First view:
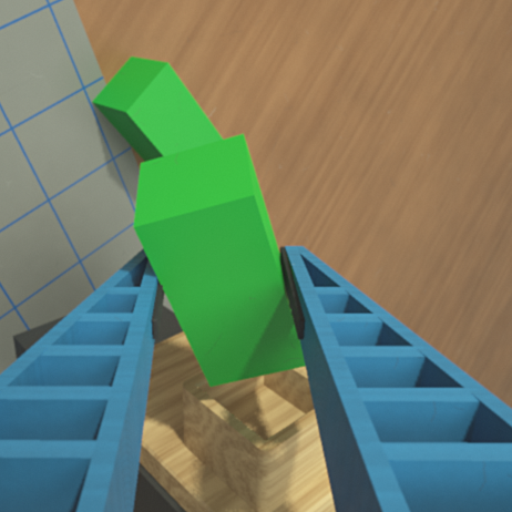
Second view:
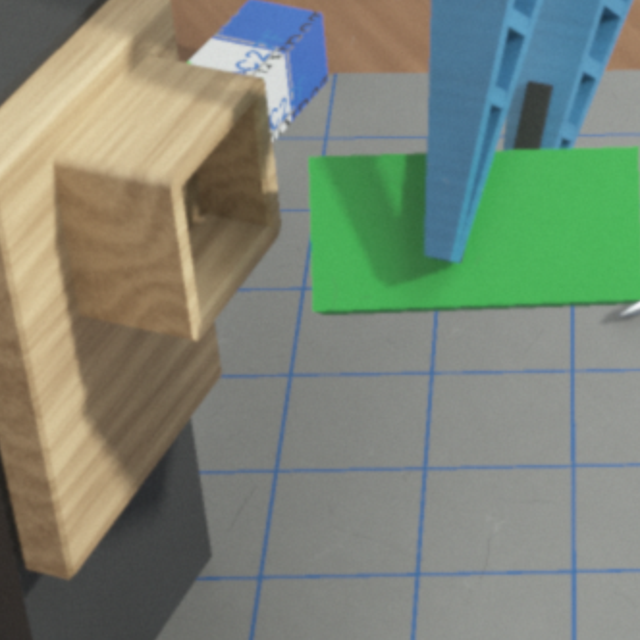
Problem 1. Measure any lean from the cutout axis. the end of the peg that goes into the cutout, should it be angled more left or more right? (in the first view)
left
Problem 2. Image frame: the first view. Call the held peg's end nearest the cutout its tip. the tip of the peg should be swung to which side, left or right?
left
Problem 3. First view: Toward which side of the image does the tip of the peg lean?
Right
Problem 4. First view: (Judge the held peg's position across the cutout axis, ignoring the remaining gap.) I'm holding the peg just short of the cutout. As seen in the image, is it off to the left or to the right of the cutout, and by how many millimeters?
To the left, 3.5 mm
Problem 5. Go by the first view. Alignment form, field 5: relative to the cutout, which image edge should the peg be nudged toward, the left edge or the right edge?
Right edge
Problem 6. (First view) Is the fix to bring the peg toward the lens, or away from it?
Toward the lens, 1.5 mm.
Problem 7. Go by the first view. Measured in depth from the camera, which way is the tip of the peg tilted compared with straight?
Away from the camera
